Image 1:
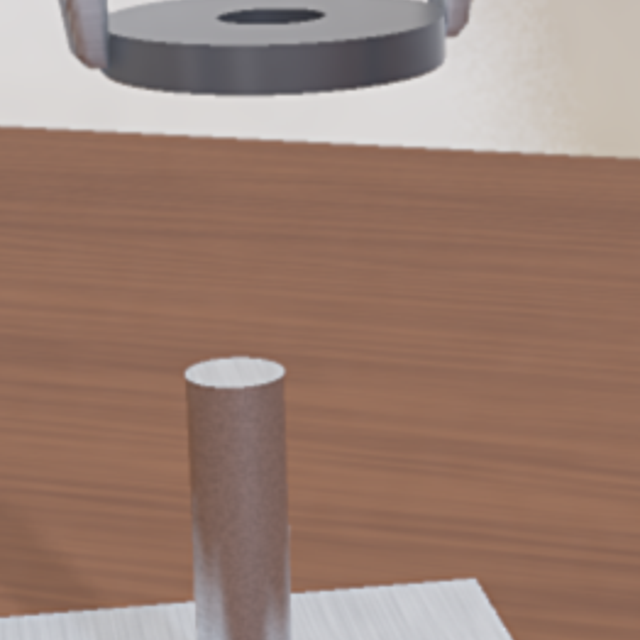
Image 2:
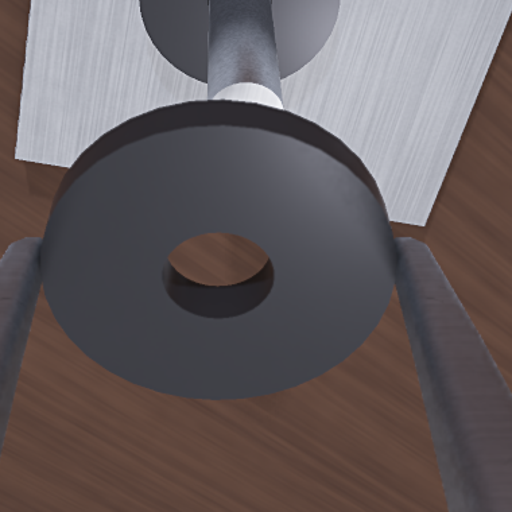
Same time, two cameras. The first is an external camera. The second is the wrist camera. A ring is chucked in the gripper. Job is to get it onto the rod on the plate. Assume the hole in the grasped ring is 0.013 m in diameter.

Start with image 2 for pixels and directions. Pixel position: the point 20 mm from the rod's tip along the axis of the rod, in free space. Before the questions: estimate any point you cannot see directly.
(249, 188)
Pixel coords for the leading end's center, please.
(218, 245)
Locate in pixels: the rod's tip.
(245, 116)
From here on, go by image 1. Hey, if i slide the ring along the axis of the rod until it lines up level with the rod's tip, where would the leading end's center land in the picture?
(281, 379)
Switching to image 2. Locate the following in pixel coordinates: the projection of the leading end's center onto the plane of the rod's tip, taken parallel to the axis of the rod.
(218, 87)
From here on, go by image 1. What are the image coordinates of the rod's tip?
(234, 372)
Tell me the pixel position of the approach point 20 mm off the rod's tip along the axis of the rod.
(229, 217)
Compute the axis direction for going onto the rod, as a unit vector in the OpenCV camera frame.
[0.03, 0.95, 0.31]
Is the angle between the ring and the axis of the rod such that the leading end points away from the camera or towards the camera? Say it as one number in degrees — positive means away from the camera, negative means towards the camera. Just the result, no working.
0
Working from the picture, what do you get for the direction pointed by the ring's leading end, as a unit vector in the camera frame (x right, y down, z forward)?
[0.03, 0.95, 0.31]
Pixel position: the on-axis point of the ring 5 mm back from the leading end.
(271, 22)
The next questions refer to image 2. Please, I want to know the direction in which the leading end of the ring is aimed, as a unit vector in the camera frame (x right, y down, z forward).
[0.00, -0.53, 0.85]
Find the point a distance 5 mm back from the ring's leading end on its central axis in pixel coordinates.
(218, 272)
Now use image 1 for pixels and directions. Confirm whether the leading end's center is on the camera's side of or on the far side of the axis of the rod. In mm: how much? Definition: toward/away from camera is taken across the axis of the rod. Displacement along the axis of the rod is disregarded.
Camera's side, 3.6 mm
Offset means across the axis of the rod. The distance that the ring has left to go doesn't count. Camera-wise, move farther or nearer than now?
Farther
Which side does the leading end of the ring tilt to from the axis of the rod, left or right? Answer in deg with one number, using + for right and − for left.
0
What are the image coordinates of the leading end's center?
(272, 64)
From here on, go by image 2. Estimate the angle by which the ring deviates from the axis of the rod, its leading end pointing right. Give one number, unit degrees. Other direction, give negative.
0
